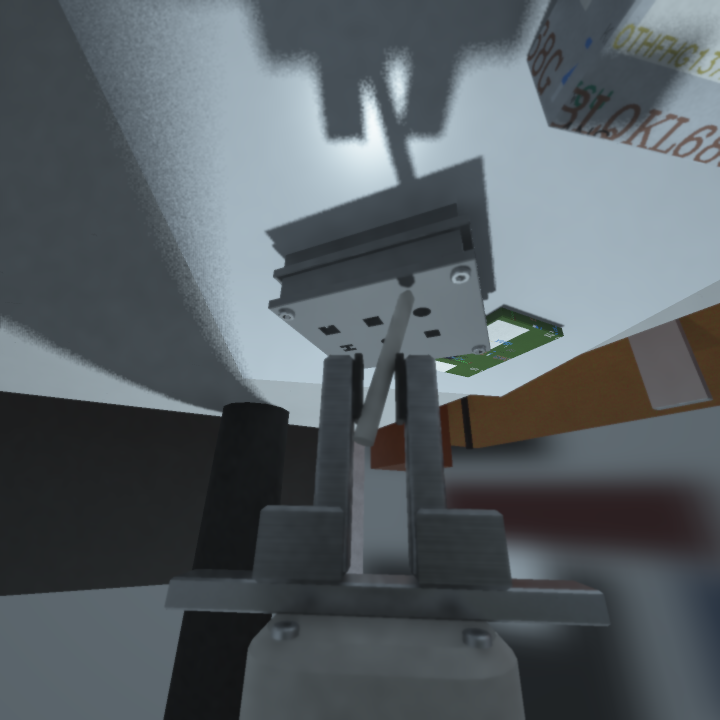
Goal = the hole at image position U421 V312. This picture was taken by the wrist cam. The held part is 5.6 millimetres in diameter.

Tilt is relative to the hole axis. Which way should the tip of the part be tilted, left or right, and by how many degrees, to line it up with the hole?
Left, 13 degrees
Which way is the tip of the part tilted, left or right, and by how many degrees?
Right, 13 degrees
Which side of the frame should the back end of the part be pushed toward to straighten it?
Right
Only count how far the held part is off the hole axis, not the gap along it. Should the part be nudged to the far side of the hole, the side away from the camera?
Yes
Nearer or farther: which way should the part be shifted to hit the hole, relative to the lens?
Farther
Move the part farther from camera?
Yes
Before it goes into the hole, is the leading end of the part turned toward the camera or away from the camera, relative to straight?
away
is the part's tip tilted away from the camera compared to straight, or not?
yes
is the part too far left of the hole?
yes
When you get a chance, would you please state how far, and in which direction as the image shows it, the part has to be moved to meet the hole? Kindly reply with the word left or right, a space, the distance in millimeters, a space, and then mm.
right 4.5 mm
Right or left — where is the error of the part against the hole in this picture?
Left
